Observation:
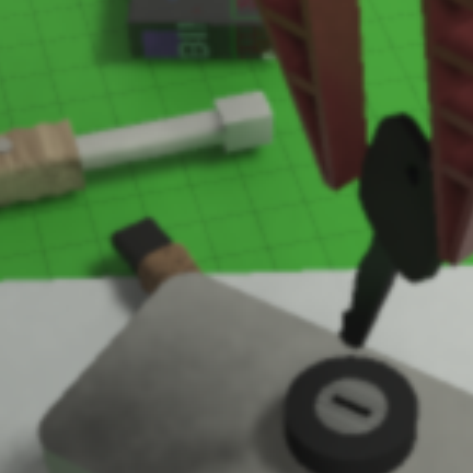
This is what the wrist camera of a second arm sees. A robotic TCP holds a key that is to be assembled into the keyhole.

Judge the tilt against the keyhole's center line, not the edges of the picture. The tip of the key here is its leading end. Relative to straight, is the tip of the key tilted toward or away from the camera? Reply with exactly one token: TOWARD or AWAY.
AWAY

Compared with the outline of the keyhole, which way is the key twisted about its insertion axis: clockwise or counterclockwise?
It's twisted clockwise.
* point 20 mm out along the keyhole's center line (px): [353, 339]
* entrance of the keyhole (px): [351, 406]

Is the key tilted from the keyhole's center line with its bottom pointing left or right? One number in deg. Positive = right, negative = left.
-14

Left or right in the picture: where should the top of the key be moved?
Left
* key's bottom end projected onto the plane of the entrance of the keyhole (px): [343, 398]

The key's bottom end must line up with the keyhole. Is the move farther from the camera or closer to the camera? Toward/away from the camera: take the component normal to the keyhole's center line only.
closer
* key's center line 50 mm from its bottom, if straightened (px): [350, 131]
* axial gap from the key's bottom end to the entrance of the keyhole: 0.0181 m

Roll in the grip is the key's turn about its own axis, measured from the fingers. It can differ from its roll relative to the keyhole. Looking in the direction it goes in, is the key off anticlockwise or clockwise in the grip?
clockwise

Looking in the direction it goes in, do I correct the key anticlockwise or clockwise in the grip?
anticlockwise
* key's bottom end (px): [345, 338]
